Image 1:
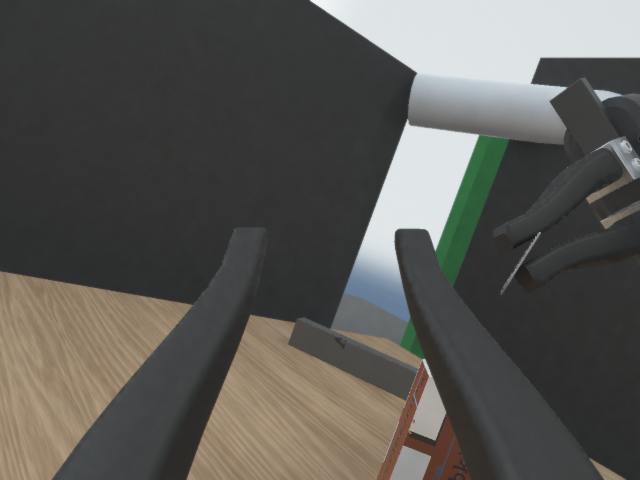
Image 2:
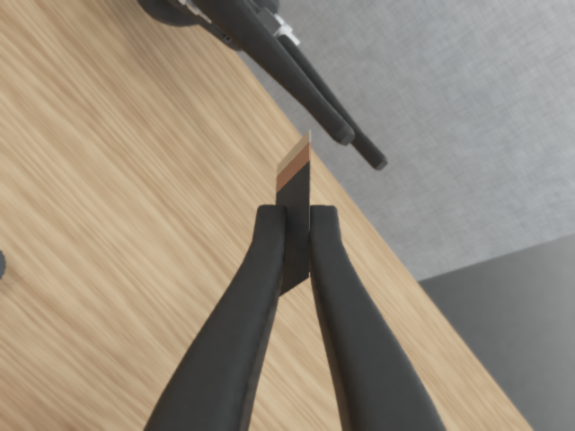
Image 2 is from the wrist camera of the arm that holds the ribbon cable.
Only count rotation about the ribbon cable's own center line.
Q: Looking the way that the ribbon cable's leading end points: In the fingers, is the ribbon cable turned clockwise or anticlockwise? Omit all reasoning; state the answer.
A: Clockwise
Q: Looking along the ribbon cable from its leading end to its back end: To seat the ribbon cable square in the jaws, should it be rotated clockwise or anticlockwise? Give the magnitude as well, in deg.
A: Clockwise, 30°
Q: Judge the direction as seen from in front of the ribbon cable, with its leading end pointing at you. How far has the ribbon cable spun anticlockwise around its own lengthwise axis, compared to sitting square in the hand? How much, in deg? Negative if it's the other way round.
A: 30
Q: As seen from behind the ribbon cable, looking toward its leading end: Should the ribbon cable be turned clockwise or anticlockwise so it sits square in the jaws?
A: Anticlockwise
